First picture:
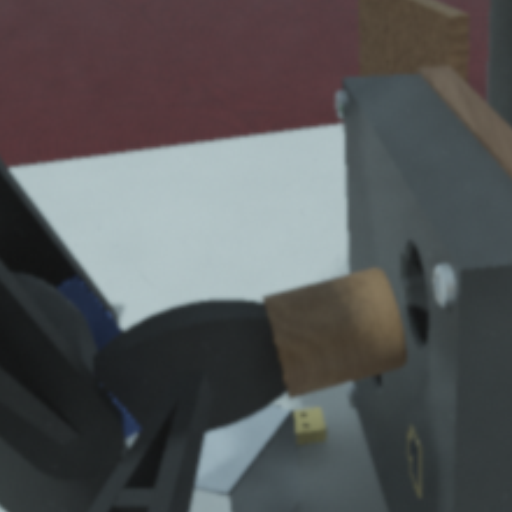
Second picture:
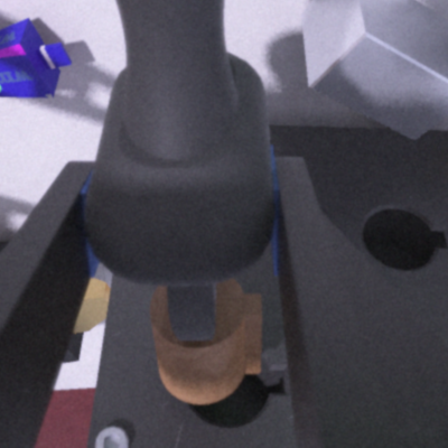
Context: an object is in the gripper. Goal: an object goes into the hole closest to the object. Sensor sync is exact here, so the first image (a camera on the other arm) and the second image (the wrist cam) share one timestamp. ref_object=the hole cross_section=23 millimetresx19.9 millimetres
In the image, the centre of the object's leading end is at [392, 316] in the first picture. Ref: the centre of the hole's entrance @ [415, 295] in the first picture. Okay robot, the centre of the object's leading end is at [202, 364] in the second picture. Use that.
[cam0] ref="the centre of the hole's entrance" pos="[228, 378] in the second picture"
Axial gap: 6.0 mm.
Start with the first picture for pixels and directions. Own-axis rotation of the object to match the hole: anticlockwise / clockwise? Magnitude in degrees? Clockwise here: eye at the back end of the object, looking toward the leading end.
1° clockwise
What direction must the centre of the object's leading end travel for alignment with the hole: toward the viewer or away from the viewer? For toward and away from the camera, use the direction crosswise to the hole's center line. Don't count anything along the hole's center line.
Away
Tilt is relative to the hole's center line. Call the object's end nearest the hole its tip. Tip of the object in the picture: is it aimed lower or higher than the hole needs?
higher
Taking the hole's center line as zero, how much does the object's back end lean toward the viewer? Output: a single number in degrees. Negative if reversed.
-1
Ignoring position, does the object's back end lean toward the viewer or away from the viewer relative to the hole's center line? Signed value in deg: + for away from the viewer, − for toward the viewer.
1
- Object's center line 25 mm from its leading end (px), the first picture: [261, 351]
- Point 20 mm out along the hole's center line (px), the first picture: [313, 306]
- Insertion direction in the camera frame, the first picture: [0.96, -0.11, 0.25]
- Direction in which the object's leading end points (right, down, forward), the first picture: [0.94, -0.25, 0.22]
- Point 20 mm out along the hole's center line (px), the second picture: [231, 341]
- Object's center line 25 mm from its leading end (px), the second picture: [197, 297]
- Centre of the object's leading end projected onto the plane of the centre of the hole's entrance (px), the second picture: [202, 375]
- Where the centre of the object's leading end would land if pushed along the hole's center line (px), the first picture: [422, 313]
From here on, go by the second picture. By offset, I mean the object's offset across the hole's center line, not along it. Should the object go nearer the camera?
Yes
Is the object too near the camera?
No
